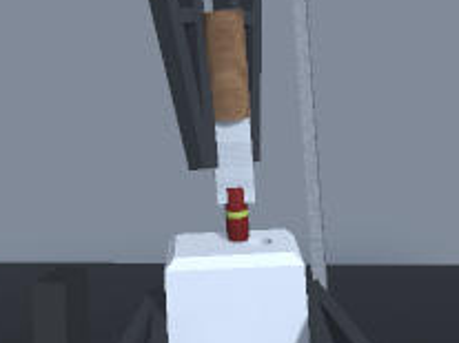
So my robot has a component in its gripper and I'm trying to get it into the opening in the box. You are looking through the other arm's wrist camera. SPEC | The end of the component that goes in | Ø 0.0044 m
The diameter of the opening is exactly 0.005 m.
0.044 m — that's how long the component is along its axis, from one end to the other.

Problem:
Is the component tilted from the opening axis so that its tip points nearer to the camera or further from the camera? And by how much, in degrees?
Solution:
further, 3°
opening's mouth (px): (258, 241)
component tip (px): (238, 238)
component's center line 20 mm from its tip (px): (231, 134)
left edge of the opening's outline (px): (245, 242)
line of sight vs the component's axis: 71°
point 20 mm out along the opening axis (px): (252, 135)
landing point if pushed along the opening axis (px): (238, 240)
